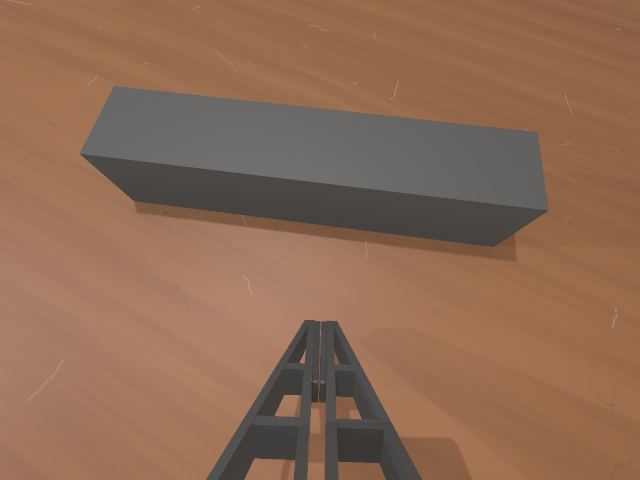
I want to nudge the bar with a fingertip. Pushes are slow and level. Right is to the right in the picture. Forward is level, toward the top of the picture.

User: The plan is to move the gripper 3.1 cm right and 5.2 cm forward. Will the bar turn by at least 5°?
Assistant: Yes

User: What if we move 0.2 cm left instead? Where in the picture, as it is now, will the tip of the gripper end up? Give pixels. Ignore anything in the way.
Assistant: (315, 329)

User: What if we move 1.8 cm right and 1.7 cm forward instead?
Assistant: (378, 270)

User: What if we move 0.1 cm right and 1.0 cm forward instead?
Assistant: (324, 293)
